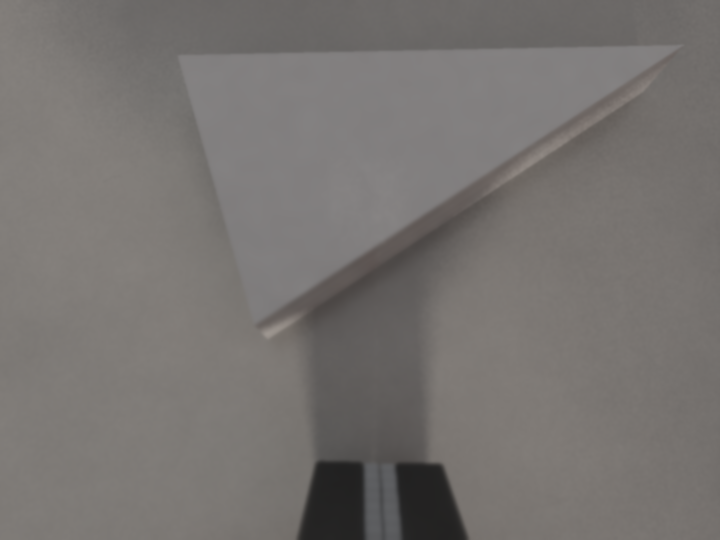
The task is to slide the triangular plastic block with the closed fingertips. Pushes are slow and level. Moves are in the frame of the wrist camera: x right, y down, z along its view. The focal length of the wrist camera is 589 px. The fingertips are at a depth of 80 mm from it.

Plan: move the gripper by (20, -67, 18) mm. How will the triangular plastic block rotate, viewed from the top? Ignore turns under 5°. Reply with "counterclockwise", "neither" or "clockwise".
counterclockwise

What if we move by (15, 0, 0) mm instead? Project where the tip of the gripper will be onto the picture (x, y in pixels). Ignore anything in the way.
(486, 512)
